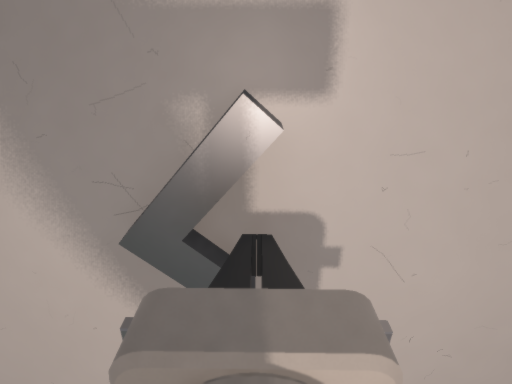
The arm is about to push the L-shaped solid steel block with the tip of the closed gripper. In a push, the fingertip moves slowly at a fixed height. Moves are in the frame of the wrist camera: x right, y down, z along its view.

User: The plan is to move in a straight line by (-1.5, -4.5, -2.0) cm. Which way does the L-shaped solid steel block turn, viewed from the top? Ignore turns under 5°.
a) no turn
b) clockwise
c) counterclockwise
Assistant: c

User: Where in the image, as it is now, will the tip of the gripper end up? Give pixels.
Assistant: (224, 152)

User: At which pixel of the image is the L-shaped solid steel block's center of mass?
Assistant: (201, 216)

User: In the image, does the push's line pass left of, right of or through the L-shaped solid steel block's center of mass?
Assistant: Right of it
